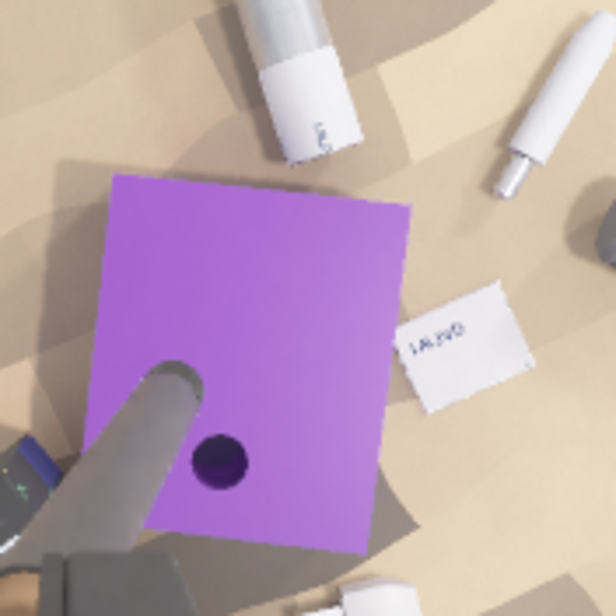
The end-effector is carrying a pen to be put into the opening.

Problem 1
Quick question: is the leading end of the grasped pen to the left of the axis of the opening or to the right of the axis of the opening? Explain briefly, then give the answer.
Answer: Leading end at [173, 390], opening at [219, 462]
Gap along the axis ≈ 77.7 mm
Pushed straight in, it lands at [168, 348]
Its miss has a component of 51.8 px to the left
Scale that way ≈ 4.53 px/mm
Offset = 51.8 / 4.53 = 11.4 mm
Answer: Left
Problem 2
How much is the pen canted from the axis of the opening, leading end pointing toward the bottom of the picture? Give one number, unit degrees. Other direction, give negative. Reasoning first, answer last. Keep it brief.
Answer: Leading end at [173, 390]
50 mm back along its center line: [127, 463]
If it were straight, that would be at [178, 437]
The difference has a component of 27.4 px toward the bottom of the picture
At about 7.9 px/mm, that's 27.4 / 7.9 = 3.5 mm
Its back end leans asin(3.5 / 50) = 4° that way, so its leading end points toward the top of the picture
Answer: -4
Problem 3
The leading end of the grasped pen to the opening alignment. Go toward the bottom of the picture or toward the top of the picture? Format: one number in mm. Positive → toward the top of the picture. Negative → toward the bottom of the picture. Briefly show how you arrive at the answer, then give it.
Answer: Leading end at [173, 390], opening at [219, 462]
Gap along the axis ≈ 77.7 mm
Pushed straight in, it lands at [168, 348]
Its miss has a component of 113.2 px toward the top of the picture
Scale that way ≈ 4.48 px/mm
Offset = 113.2 / 4.48 = 25.3 mm
Answer: -25.3
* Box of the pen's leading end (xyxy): [148, 365, 198, 414]
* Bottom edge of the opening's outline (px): [219, 490]
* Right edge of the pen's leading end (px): [198, 390]
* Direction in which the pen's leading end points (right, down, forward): [0.18, -0.16, 0.97]
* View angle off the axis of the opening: 10 deg
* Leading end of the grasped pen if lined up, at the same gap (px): [242, 544]
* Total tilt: 8 deg
